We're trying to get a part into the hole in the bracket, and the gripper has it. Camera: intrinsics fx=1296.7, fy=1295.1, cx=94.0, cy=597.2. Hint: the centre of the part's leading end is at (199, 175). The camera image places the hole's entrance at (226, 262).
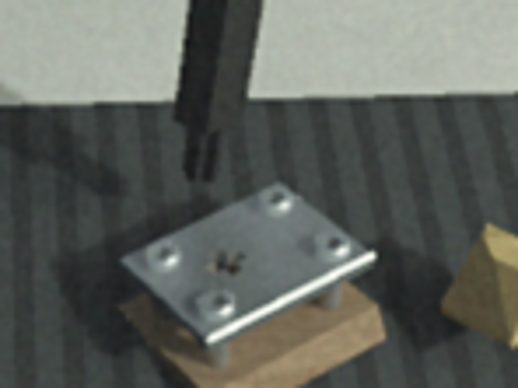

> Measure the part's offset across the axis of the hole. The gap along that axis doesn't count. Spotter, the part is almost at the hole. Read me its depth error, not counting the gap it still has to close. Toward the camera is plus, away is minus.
-22.2 mm
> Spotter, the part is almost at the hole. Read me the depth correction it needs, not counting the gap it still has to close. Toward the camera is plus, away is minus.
+22.2 mm
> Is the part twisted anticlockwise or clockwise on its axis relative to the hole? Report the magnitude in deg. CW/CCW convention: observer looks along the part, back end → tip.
Hard to tell from this view: somewhere between 7.0° anticlockwise and 40.0° anticlockwise. I'd look again from closer, or from another side.
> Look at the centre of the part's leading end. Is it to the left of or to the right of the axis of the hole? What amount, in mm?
4.7 mm left
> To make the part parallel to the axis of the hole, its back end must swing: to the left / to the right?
Left
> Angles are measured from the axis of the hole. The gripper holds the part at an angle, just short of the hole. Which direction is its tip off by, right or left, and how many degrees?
Left, 9.0 degrees
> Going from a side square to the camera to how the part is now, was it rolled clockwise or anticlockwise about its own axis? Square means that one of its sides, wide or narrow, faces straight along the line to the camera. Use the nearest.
Clockwise
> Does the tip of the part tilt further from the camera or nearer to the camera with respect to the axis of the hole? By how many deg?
5.9° nearer
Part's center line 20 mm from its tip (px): (215, 73)
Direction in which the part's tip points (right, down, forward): [-0.08, 0.67, 0.74]
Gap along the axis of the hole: 2.9 mm
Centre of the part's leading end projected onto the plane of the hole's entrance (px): (200, 188)
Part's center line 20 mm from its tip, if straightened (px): (198, 79)
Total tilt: 10.7°
